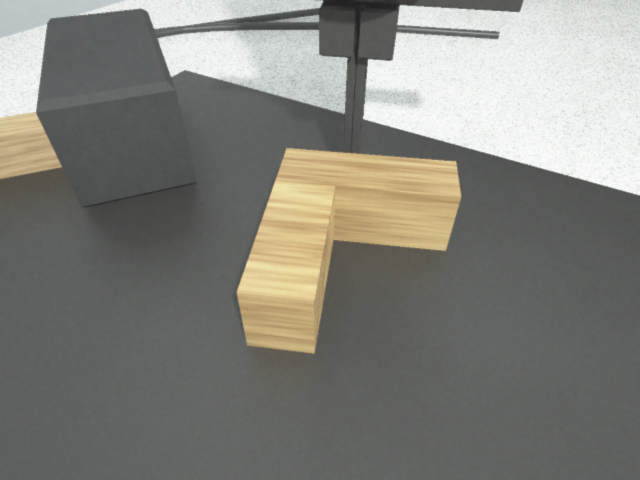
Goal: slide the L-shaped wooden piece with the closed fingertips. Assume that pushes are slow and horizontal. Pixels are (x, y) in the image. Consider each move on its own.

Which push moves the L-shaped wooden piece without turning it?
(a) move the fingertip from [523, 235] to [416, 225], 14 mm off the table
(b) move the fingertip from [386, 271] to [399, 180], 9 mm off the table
(a)

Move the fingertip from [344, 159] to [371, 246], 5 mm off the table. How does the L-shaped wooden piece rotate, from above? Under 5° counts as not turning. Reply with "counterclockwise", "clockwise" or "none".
clockwise

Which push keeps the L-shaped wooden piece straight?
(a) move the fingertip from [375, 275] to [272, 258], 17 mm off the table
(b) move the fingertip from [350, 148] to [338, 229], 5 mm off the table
(b)

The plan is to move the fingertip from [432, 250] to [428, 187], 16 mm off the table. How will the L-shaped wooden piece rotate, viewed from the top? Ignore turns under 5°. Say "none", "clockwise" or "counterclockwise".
counterclockwise

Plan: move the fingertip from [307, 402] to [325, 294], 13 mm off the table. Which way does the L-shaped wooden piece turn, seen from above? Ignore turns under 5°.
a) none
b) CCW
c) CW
a

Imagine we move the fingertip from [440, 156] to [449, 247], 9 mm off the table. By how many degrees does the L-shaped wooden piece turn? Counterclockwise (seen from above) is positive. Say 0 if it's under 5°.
-32
